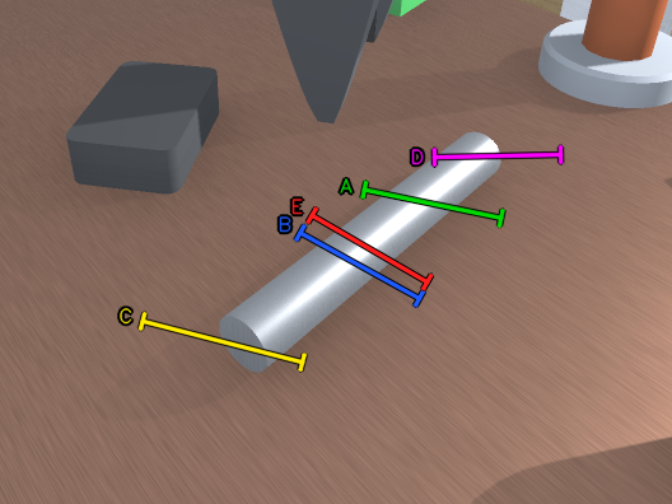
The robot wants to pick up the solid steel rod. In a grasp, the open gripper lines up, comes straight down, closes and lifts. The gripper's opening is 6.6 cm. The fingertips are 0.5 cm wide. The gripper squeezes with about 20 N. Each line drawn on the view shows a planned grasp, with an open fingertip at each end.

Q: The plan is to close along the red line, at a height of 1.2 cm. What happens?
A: It's held firmly, and lifts cleanly.
